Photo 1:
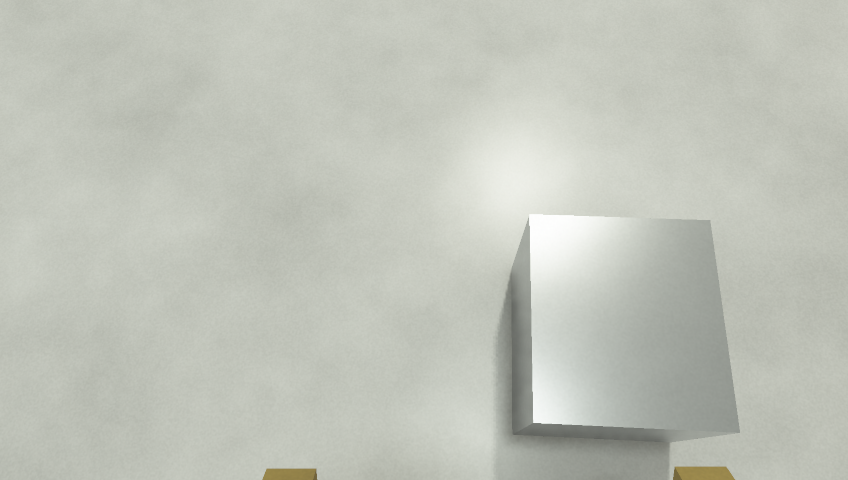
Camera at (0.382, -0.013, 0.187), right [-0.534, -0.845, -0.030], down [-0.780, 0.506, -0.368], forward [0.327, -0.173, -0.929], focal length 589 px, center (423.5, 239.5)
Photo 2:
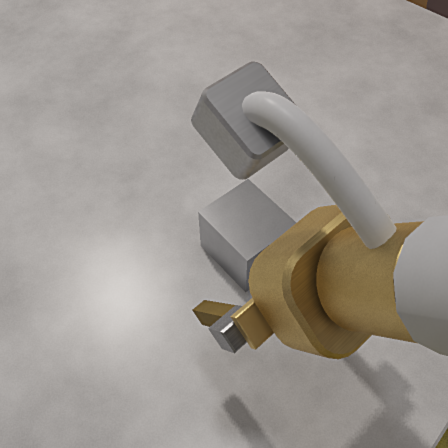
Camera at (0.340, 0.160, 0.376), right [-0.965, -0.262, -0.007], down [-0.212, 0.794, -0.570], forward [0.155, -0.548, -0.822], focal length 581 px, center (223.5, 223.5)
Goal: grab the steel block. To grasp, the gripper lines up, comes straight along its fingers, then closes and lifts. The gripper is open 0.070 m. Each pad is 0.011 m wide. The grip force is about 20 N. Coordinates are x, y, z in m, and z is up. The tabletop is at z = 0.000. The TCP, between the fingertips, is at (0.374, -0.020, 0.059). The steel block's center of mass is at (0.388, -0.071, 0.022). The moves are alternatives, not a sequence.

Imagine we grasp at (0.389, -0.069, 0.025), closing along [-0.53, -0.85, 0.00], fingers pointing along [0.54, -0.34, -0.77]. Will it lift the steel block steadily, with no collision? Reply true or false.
true

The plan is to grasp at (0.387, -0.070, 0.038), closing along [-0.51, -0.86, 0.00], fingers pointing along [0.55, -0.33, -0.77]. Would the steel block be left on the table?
No.

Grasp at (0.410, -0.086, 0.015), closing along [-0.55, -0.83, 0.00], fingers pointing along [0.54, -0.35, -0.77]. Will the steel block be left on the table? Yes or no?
No

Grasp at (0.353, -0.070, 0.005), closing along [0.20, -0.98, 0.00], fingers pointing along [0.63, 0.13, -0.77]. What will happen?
It slips out as the fingers close.

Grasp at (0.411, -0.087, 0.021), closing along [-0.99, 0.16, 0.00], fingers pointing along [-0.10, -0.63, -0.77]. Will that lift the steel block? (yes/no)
no

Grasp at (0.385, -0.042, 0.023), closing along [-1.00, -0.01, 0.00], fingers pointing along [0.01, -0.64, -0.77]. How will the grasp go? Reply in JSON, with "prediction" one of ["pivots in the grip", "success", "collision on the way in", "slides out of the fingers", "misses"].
{"prediction": "slides out of the fingers"}

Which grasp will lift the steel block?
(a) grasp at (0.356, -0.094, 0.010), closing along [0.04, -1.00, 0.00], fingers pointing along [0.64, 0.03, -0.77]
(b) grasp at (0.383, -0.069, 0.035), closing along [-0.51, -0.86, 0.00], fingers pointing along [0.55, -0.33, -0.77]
(b)

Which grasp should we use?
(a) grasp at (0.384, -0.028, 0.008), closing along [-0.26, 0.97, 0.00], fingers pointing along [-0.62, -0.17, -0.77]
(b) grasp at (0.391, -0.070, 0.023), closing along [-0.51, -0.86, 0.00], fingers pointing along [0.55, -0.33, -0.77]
(b)

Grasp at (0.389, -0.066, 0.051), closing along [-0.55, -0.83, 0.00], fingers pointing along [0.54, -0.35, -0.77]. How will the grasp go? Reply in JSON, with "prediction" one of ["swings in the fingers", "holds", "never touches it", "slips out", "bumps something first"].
{"prediction": "never touches it"}
